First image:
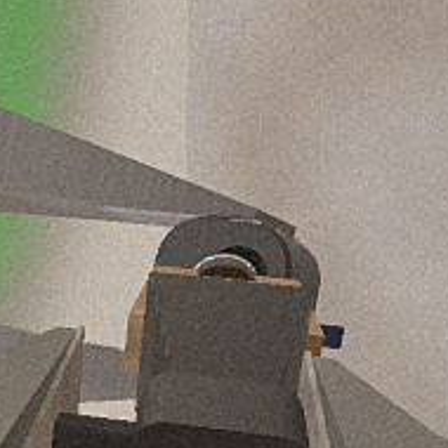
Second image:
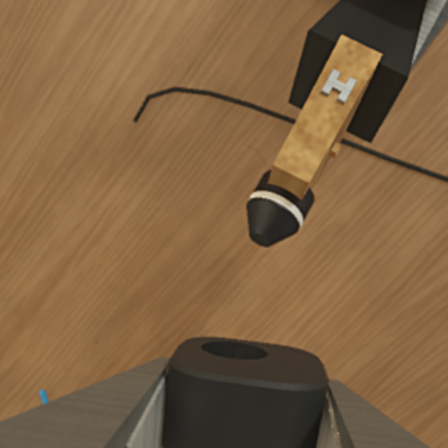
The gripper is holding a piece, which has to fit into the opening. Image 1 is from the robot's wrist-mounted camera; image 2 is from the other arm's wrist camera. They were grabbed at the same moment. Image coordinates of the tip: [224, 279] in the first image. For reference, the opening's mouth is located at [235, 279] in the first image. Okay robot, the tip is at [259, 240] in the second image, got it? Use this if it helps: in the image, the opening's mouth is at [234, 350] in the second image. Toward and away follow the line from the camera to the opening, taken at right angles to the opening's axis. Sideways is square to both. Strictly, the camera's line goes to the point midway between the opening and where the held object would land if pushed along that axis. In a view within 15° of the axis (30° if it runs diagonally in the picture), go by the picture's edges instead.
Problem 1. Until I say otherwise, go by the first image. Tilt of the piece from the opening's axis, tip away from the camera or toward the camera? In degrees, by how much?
30.8 deg away
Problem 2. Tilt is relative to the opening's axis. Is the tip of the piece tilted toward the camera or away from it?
away
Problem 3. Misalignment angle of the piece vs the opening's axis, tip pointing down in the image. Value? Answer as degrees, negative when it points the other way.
-15.0
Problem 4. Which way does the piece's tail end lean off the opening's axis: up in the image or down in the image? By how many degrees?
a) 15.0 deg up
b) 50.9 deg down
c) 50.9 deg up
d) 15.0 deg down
d
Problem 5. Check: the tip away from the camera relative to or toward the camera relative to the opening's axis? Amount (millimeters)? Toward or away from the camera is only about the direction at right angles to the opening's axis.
7.2 mm toward
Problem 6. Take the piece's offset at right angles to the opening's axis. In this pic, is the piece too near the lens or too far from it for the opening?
Too near
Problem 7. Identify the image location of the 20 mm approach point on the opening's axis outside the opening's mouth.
[185, 261]
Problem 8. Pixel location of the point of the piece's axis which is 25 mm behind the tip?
[221, 331]
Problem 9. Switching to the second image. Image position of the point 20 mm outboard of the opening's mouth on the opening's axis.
[248, 237]
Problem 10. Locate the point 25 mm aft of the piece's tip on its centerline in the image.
[322, 128]
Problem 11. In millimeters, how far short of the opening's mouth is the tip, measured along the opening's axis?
19.4 mm
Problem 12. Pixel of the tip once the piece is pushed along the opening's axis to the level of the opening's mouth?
[245, 342]
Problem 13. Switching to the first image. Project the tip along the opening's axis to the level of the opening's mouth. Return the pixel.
[269, 295]
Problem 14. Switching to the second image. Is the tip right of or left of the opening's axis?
Right
